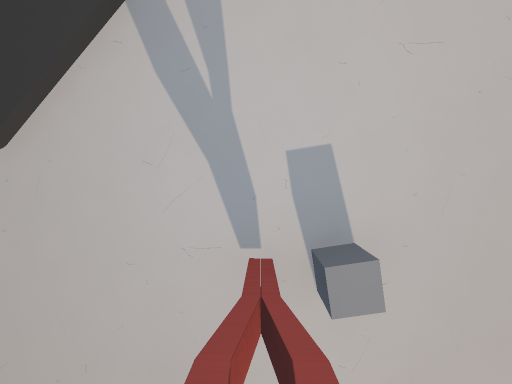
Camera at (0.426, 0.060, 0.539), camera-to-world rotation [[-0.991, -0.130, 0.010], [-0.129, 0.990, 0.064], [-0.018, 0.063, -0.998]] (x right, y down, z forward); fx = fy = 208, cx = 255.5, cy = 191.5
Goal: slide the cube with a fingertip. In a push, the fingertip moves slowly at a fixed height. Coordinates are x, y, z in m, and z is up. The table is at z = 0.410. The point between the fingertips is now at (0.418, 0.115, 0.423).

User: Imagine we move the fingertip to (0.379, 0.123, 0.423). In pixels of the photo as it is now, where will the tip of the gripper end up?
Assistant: (326, 297)

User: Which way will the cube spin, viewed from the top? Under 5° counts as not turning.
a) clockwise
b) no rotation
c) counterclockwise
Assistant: c
